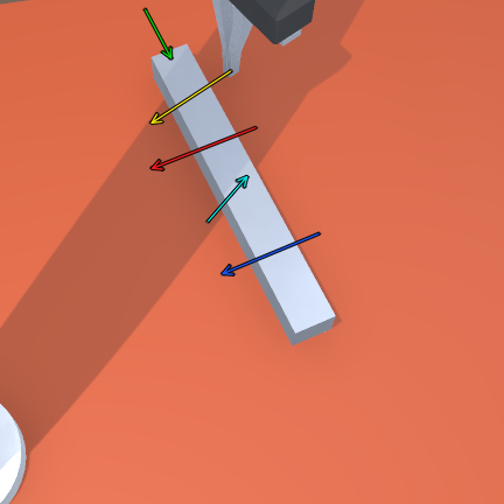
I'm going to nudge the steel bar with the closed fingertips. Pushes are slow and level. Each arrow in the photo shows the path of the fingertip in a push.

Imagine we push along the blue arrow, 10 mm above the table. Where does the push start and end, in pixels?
From [318, 233] to [222, 273]

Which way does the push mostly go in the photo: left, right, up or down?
left

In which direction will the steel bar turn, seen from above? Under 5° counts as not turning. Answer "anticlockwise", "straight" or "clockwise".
clockwise
